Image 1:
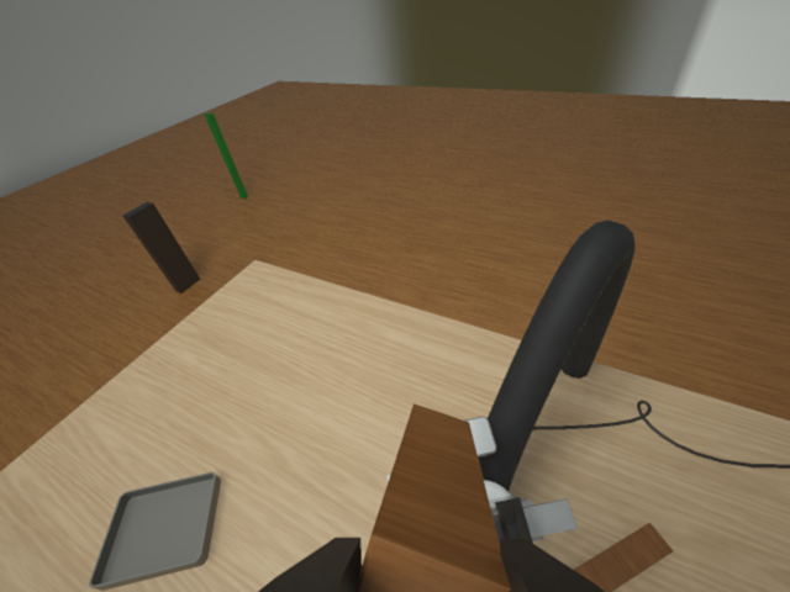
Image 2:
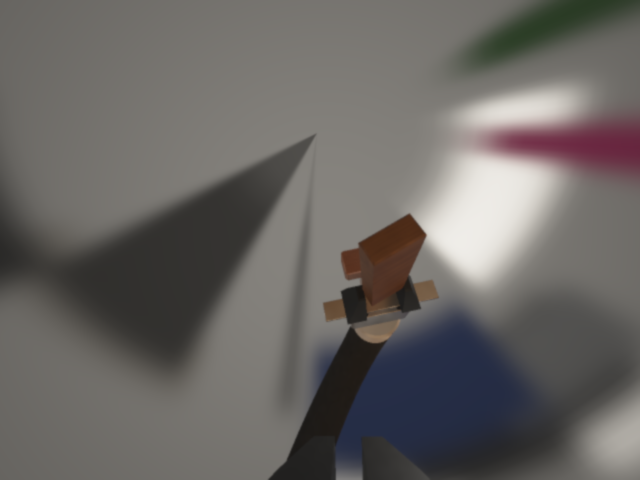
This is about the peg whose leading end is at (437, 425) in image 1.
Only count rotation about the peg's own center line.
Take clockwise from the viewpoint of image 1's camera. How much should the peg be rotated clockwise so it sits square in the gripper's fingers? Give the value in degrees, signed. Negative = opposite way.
-18
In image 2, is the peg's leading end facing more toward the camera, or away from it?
Toward
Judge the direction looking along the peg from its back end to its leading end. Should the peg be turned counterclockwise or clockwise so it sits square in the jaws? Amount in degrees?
Counterclockwise, 18°
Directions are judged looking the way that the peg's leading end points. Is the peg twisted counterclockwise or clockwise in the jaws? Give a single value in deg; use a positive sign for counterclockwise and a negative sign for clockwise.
-18
